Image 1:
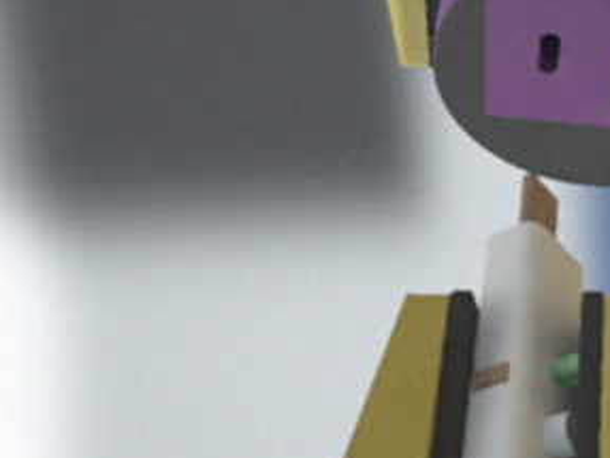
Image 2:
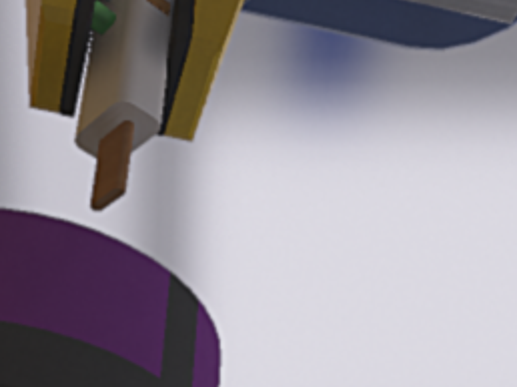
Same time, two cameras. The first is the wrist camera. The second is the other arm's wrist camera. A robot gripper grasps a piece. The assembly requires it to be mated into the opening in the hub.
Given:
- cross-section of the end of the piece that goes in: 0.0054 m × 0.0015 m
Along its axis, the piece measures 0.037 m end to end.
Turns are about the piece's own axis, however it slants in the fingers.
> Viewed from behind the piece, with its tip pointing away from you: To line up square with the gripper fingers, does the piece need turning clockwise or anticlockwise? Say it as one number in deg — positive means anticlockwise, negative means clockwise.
-29
